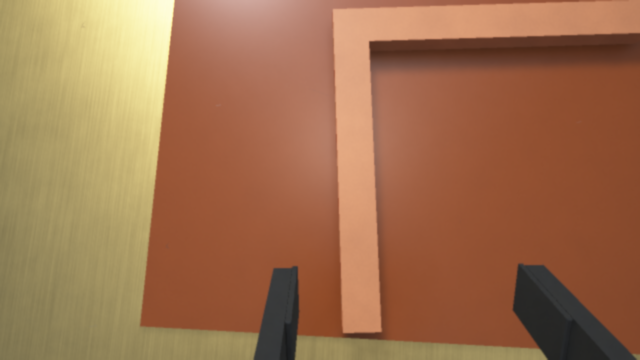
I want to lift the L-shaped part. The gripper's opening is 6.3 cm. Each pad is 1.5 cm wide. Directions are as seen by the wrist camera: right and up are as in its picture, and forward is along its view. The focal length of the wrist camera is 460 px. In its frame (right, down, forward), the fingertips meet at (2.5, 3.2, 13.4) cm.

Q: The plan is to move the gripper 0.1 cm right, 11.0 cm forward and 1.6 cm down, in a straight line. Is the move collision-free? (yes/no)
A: no
